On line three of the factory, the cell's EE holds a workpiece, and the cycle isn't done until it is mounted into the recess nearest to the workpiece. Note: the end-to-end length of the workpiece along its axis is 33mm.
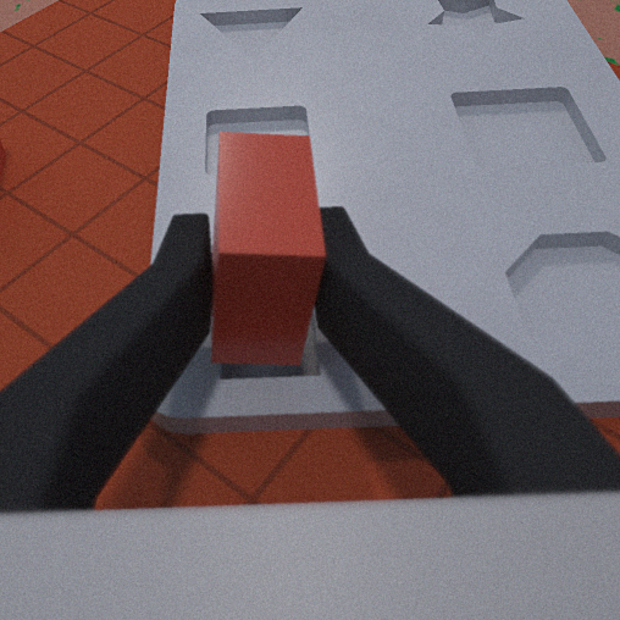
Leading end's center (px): [253, 301]
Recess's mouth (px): [266, 310]
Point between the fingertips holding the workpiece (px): [259, 246]
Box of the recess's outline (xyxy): [219, 250, 320, 379]
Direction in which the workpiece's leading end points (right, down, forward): [-0.07, 0.67, 0.73]
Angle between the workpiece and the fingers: 70°
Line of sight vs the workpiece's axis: 39°
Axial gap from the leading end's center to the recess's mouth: 4.9 mm
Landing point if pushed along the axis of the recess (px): [254, 314]
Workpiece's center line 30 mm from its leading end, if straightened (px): [247, 201]
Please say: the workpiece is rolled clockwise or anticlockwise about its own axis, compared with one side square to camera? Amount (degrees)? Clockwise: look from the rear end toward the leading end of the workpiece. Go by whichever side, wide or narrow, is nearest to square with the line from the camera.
Anticlockwise, 8°
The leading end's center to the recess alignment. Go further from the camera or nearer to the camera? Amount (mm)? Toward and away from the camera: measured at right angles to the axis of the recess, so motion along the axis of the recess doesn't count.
Further, 1.1 mm
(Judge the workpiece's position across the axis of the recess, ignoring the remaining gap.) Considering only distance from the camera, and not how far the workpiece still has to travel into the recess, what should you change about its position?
Move it farther from the camera
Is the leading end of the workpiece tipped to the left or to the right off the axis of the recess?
Left
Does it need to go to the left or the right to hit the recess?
right
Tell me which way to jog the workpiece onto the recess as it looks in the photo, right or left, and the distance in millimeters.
Right, 2.8 millimeters
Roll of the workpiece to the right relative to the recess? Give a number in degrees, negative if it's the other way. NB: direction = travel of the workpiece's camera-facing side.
0
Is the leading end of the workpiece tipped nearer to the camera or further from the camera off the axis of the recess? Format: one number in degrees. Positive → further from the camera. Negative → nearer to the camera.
0
